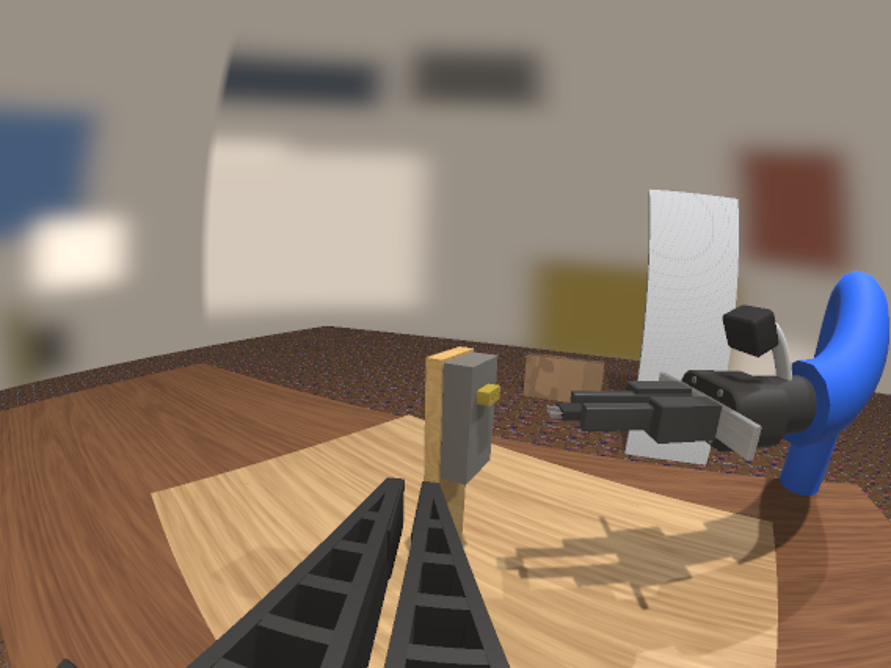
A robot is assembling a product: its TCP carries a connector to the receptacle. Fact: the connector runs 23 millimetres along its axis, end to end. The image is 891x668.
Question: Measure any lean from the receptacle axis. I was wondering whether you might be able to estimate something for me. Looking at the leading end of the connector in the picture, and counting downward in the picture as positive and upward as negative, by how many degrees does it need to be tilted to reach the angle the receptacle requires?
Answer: -8.5°
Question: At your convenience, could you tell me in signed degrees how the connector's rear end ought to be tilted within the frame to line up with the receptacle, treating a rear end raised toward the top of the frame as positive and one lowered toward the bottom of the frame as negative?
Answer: -8.5°
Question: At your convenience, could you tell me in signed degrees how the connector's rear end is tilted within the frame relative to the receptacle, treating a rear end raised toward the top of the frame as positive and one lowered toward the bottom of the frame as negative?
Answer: +8.5°
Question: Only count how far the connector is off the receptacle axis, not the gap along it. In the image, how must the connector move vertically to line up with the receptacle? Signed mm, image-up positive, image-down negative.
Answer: +4.1 mm
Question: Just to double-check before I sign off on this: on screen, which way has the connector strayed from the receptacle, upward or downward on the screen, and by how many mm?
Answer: Downward, 4.1 mm
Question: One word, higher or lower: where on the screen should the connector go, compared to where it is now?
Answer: higher
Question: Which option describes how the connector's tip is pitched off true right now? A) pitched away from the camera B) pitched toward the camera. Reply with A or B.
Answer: B
